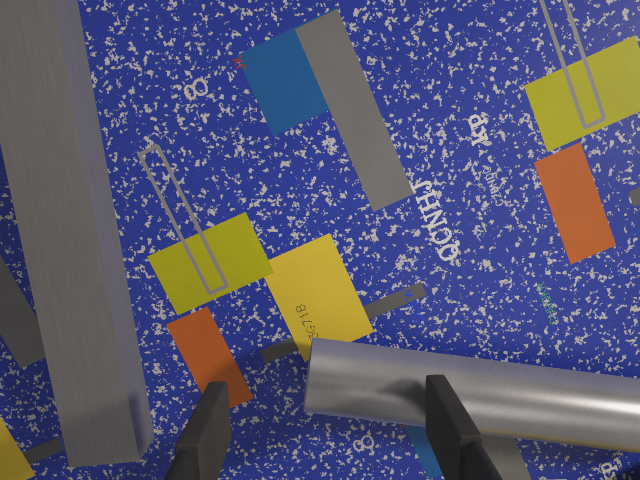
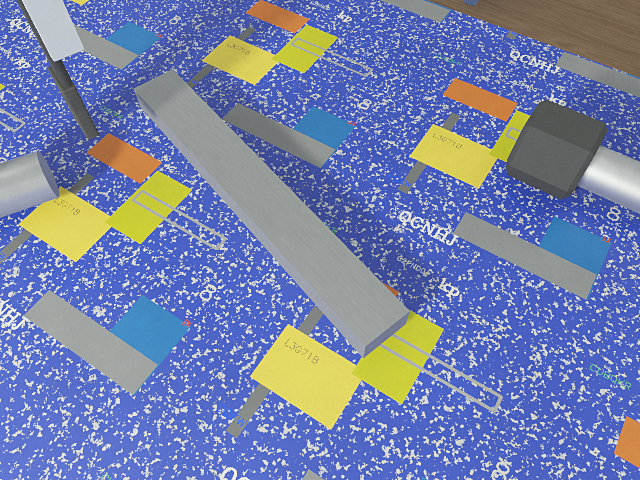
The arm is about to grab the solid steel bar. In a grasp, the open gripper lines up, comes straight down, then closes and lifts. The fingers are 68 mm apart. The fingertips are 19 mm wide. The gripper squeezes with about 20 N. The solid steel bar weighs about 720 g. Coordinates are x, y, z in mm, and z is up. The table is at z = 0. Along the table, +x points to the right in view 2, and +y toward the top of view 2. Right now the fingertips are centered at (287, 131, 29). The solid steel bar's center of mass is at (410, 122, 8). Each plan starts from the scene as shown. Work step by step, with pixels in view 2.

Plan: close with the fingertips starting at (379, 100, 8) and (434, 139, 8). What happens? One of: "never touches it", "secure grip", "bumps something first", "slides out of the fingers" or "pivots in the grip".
Open fingertips: (193, 227) and (299, 169)
Their height above the table: 8 mm
Way in: clear.
The fingers overlap it by 8 mm from their tips.
Width at the pads: 28 mm
Once gripped, the pads press on it head-on.
Weight: about 720 g
Center of mass: (254, 193), 1 mm horizontally from the middle of where it's gripped
The pads can hold that.
Answer: secure grip

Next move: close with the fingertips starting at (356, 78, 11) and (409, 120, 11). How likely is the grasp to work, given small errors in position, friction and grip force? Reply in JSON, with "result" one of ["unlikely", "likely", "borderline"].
Open fingertips: (141, 259) and (252, 192)
Their height above the table: 11 mm
Way in: a finger hits the solid steel bar at (263, 200).
Answer: {"result": "unlikely"}

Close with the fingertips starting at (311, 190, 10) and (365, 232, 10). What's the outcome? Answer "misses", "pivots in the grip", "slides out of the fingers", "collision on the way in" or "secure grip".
Open fingertips: (101, 103) and (195, 57)
Their height above the table: 10 mm
Way in: clear.
The fingers overlap it by 6 mm from their tips.
Width at the pads: 27 mm
Once gripped, the pads press on it head-on.
Weight: about 720 g
Center of mass: (254, 193), 107 mm horizontally from the middle of where it's gripped
That's more twist than the pads can resist.
Answer: pivots in the grip

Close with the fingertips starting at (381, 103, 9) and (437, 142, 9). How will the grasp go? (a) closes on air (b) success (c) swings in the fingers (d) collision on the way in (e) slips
Open fingertips: (198, 220) and (303, 163)
Their height above the table: 9 mm
Way in: clear.
The fingers overlap it by 6 mm from their tips.
Width at the pads: 28 mm
Once gripped, the pads press on it head-on.
Weight: about 720 g
Center of mass: (254, 193), 0 mm horizontally from the middle of where it's gripped
The pads can hold that.
Answer: b

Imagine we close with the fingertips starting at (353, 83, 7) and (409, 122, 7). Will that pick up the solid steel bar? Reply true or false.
Open fingertips: (140, 254) and (253, 193)
Their height above the table: 7 mm
Way in: a finger hits the solid steel bar at (262, 196).
Answer: false
